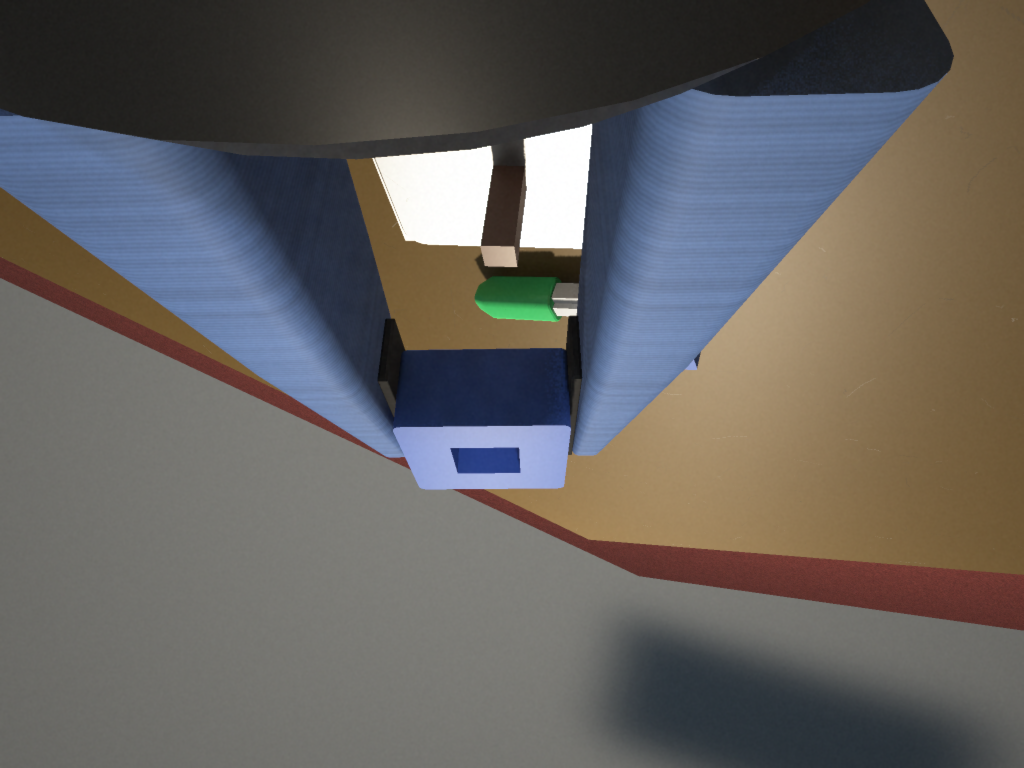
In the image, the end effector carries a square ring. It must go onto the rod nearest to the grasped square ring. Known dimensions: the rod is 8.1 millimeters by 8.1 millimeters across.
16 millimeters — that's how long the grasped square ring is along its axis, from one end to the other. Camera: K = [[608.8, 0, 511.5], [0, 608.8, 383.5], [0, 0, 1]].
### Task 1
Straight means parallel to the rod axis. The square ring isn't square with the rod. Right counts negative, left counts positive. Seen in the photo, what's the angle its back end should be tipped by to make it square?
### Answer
5°
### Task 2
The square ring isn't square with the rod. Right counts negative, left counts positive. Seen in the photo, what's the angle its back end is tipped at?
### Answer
-5°
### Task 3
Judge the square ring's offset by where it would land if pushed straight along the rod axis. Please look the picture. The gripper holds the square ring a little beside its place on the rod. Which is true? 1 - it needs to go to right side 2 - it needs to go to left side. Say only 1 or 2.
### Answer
2
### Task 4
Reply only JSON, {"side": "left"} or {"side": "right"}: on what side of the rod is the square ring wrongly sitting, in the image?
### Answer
{"side": "right"}
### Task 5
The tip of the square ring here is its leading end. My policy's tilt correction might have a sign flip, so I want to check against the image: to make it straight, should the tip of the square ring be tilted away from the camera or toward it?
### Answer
The tip should be tilted toward the camera.
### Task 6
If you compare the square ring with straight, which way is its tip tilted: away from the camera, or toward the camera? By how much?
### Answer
Away from the camera, 6 degrees
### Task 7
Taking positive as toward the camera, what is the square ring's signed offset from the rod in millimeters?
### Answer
+4.5 mm
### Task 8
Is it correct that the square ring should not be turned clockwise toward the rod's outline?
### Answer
Yes
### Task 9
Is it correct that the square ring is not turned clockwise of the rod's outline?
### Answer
No
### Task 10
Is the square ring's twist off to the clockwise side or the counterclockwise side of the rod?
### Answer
clockwise
